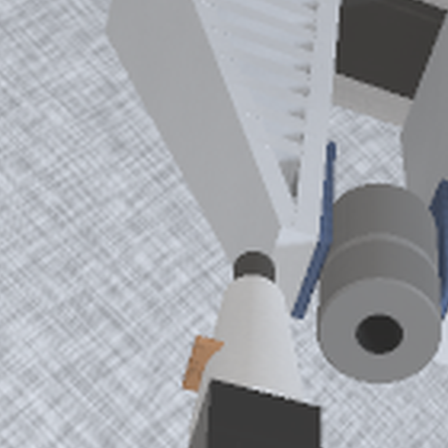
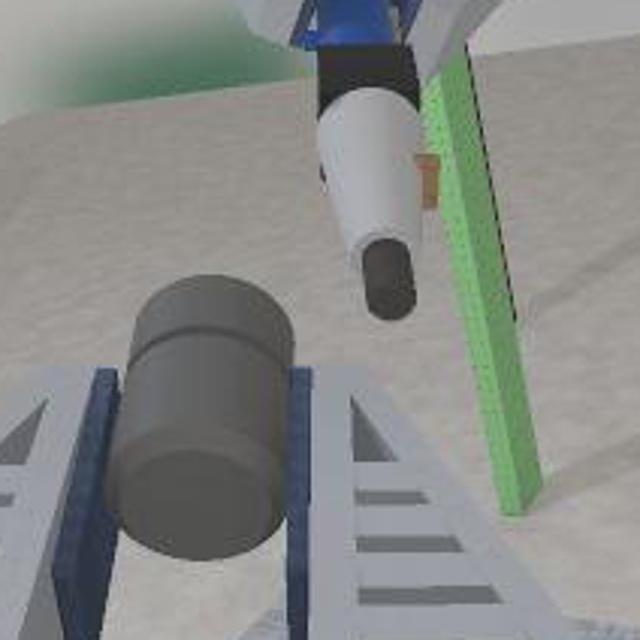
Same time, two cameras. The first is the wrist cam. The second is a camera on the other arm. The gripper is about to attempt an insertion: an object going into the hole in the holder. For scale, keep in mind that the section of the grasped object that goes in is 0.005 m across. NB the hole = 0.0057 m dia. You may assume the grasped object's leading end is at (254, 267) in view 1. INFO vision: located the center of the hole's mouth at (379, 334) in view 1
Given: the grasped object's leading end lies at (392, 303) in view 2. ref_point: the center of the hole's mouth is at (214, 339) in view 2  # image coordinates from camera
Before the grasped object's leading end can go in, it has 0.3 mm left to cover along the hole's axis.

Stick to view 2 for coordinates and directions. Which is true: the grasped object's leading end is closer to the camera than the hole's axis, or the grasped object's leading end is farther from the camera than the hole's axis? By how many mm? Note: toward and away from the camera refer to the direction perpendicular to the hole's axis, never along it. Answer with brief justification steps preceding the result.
View 2: leading end at (392, 303), hole at (214, 339)
View 1: leading end at (254, 267), hole at (379, 334)
Let g be the gap along the axis, d the offset away from view 2's camera, and s the offset to the right in view 2
s ≈ 17.2 mm
In view 2 it looks 5.5 mm out along the axis: 0.59 g - 0.8 d + 0.09 s = 5.5
In view 1 it looks -7.8 mm out along the axis: 0.58 g + 0.78 d - 0.25 s = -7.8
Solving: g = 0.3 mm, d = -4.7 mm
Answer: Closer, 4.7 mm
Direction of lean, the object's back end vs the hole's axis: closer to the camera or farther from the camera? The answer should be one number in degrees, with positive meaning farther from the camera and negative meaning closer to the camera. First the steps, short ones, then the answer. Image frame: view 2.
Leading end at (392, 303)
50 mm back along its center line: (360, 68)
If it were straight, that would be at (374, 83)
The difference has a component of 14.8 px closer to the camera
At about 7.38 px/mm, that's 14.8 / 7.38 = 2.0 mm
Its back end leans asin(2.0 / 50) = 2° that way, so its leading end points farther from the camera
Answer: -2
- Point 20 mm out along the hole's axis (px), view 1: (379, 438)
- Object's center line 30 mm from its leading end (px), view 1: (250, 422)
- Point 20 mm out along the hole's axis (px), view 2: (226, 234)
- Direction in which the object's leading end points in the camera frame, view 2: [0.06, 0.65, -0.76]
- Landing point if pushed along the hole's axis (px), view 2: (392, 304)
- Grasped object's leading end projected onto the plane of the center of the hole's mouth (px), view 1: (254, 266)
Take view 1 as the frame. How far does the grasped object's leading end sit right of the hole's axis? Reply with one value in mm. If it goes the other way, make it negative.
-15.6
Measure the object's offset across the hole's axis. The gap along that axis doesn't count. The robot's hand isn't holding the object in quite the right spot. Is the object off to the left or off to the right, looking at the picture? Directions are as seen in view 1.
It's off to the left.
